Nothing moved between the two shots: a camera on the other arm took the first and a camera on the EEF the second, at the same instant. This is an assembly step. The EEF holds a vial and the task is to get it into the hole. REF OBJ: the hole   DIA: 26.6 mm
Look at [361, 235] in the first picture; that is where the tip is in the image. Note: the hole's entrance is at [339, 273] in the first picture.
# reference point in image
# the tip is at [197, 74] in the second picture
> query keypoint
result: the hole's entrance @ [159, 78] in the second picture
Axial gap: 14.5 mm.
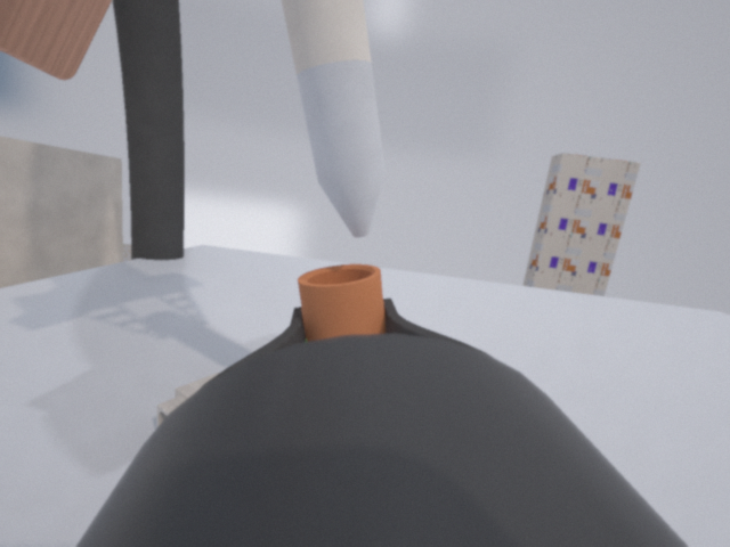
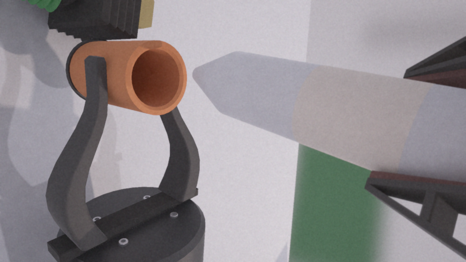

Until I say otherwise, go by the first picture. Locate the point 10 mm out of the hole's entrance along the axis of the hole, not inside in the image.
[336, 249]
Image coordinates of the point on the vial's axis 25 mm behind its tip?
[350, 172]
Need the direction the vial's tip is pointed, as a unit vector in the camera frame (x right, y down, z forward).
[0.15, 0.92, 0.36]
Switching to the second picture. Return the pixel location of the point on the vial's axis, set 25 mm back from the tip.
[238, 85]
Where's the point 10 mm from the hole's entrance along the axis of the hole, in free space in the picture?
[173, 80]
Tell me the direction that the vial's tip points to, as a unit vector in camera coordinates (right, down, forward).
[-0.72, -0.30, 0.62]
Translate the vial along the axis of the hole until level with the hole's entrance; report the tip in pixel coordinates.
[177, 72]
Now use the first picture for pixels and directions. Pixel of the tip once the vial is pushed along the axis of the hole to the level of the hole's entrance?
[364, 269]
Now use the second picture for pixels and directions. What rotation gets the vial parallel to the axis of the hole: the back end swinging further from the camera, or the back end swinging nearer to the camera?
Further
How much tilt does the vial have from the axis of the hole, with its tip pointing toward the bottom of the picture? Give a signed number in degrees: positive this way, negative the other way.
-7
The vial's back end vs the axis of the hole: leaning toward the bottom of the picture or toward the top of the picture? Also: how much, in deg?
7 deg down
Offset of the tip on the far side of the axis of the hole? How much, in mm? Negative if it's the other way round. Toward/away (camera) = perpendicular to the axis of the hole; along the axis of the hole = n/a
10
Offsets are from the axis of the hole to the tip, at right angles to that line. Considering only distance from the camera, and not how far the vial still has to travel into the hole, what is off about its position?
It is too far from the camera
